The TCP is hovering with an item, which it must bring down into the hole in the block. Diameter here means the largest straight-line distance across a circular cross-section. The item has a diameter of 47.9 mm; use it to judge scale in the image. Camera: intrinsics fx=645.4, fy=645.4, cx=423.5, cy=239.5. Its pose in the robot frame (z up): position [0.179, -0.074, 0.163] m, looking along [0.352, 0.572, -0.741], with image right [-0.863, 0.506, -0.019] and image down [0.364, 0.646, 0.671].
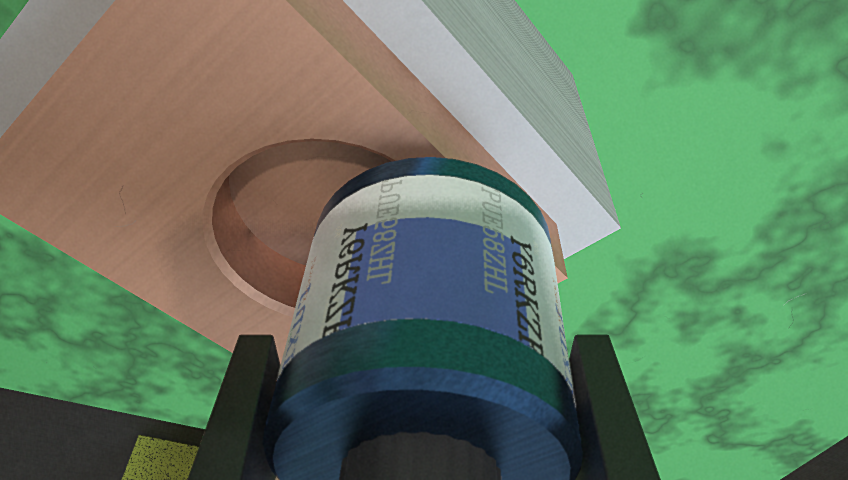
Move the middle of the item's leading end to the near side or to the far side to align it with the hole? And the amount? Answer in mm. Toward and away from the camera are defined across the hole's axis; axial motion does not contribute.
far side, 3.6 mm
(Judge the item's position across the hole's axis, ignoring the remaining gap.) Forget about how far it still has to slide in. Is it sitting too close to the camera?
Yes
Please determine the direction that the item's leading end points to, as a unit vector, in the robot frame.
[-0.02, 0.01, -1.00]
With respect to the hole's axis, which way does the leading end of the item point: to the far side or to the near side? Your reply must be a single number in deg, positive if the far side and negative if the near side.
0
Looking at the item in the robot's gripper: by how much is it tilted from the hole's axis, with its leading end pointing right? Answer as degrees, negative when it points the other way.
1
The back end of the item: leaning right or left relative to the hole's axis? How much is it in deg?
left, 1 degree
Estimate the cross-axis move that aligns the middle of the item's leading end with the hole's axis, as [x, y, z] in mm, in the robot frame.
[19.3, -10.1, 0.0]
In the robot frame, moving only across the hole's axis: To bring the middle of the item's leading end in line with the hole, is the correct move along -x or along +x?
+x
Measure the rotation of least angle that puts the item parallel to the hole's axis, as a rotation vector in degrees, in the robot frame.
[-1, -1, 0]
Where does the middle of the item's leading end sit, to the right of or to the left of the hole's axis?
right
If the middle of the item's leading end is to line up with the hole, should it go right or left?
left
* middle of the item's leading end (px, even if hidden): (432, 247)
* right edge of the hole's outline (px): (443, 255)
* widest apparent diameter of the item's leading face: 213 px
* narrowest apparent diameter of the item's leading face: 156 px
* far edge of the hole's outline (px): (326, 319)
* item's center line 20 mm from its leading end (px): (428, 321)
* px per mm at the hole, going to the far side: 3.5
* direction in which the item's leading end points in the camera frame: [0.04, -0.67, 0.74]
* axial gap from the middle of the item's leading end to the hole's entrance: 1.8 mm
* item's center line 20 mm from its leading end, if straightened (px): (431, 321)
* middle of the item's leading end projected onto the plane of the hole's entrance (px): (432, 241)
